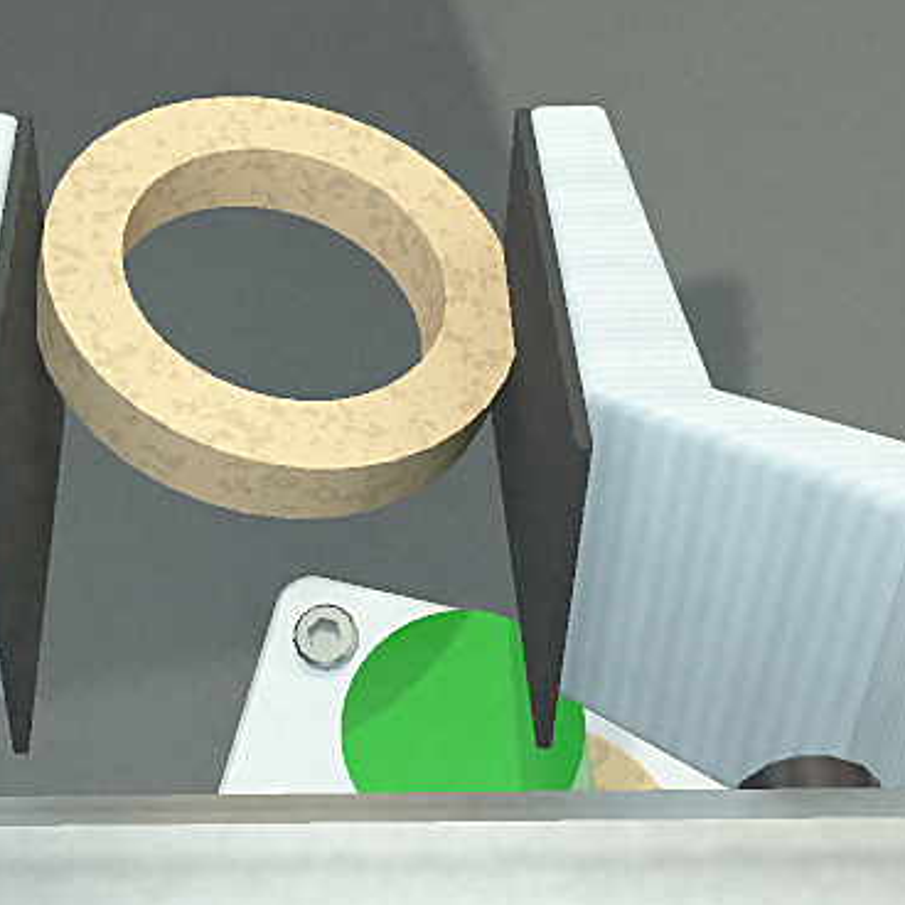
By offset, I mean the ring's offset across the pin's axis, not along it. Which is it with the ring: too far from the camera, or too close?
Too far from the camera, 23 mm.

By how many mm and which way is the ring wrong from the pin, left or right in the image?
2 mm left

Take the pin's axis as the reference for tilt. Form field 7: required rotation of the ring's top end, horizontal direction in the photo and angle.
Left, 26°

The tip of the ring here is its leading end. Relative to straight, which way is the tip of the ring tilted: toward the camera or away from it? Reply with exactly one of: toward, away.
toward
